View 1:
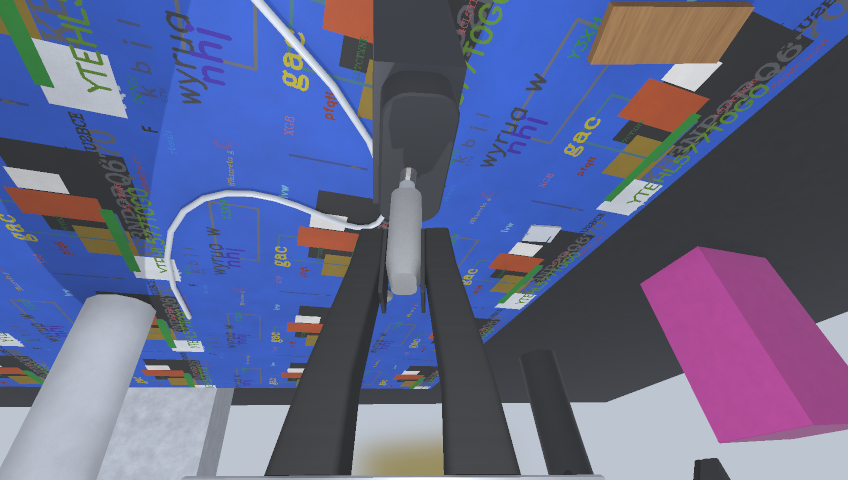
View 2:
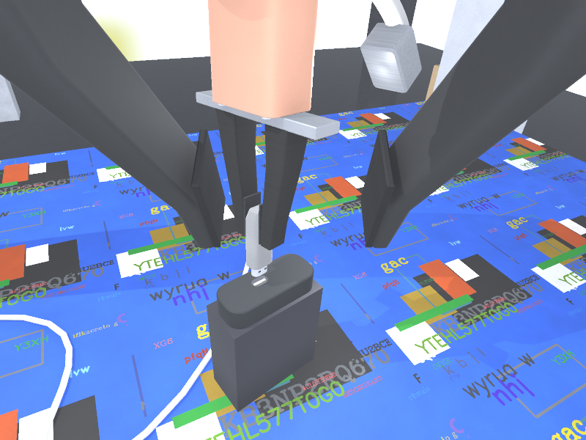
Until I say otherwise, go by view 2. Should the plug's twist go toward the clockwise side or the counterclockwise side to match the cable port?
clockwise

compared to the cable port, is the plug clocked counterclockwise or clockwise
counterclockwise

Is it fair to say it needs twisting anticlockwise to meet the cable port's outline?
No

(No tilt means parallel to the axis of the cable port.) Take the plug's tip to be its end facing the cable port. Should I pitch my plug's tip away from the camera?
Yes.

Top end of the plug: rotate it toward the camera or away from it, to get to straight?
Toward
